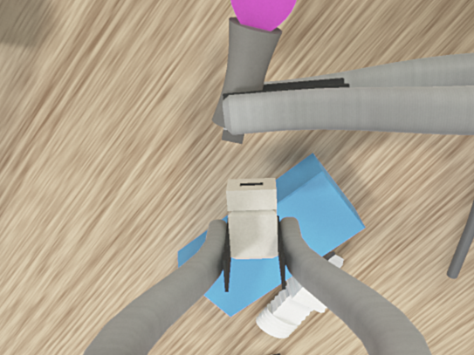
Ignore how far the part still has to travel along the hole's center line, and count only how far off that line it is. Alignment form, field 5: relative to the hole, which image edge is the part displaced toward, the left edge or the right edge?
Left edge
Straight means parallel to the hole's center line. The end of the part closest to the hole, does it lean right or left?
It leans left.
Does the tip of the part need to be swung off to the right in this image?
Yes.
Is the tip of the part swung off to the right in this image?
No.
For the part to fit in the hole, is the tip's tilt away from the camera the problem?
Yes
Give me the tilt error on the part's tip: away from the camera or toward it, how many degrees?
Away from the camera, 17°
